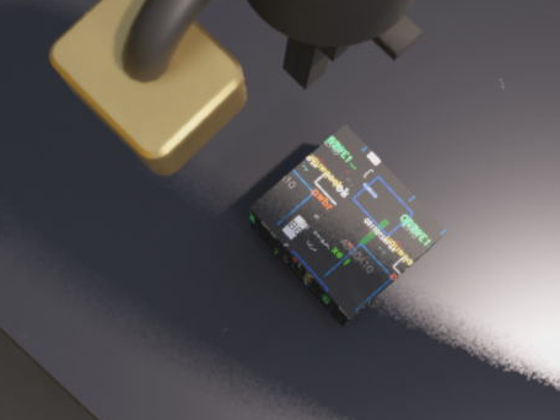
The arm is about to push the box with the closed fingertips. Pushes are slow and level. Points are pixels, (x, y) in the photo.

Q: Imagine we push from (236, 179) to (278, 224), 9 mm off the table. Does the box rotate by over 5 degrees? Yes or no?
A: Yes
